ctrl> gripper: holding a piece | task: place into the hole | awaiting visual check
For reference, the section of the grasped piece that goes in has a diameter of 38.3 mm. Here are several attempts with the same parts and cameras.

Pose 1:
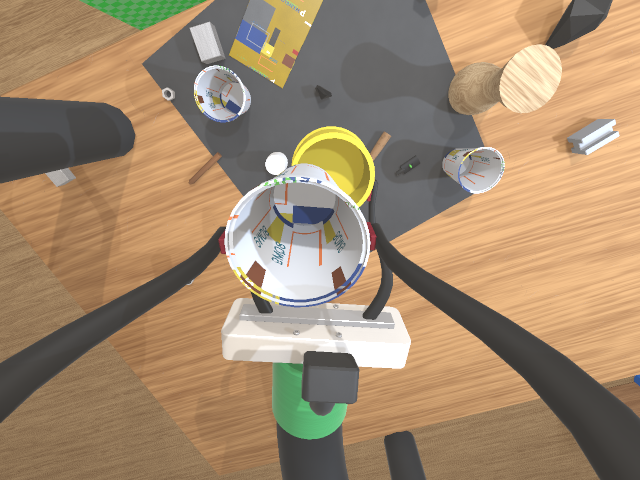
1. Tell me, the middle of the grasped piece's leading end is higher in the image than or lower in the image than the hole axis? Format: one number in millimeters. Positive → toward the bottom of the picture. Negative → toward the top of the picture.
6.8
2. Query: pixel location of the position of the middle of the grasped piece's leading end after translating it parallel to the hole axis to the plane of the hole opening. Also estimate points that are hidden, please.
[305, 188]

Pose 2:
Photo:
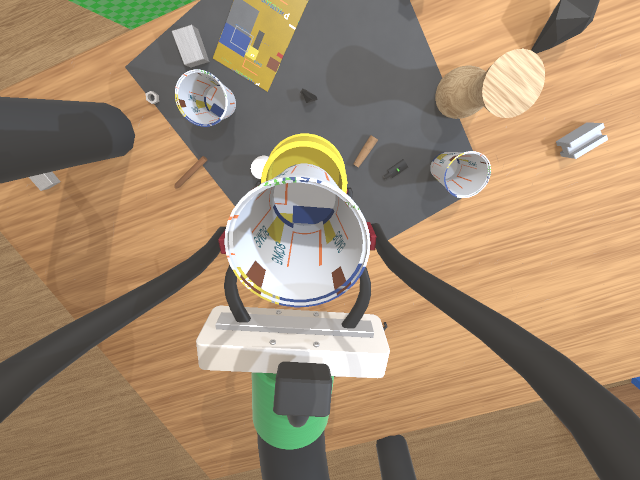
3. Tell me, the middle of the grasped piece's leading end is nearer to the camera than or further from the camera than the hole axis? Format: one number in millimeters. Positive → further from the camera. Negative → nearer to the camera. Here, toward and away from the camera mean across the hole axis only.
2.6
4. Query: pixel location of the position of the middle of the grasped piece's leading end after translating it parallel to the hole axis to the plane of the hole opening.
[305, 190]

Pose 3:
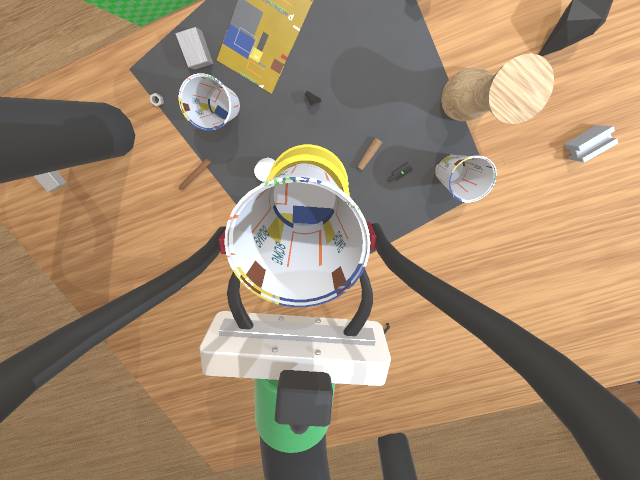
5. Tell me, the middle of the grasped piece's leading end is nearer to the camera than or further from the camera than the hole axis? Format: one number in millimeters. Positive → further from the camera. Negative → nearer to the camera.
-4.6
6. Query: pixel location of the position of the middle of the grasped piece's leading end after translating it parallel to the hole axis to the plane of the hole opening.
[305, 191]

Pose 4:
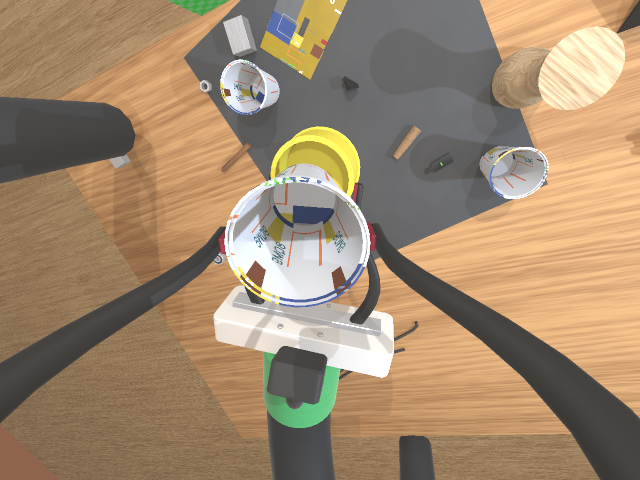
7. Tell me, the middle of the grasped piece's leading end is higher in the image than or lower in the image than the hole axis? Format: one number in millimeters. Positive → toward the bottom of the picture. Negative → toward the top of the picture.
4.8
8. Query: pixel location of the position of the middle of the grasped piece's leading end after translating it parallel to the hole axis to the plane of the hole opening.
[311, 187]

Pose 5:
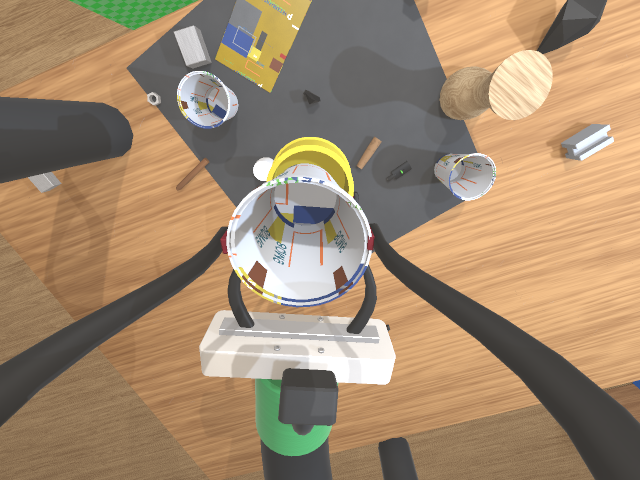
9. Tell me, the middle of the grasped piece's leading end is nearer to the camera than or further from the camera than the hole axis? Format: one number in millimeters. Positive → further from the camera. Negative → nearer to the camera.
1.3
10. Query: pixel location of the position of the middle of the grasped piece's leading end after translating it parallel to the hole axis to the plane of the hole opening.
[306, 192]

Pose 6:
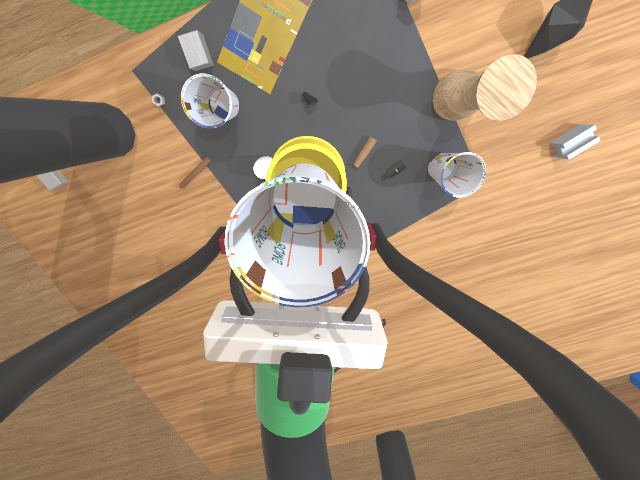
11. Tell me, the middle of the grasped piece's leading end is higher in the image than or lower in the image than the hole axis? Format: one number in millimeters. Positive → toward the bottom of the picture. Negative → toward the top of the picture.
0.0
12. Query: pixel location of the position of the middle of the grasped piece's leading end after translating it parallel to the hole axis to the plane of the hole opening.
[306, 185]
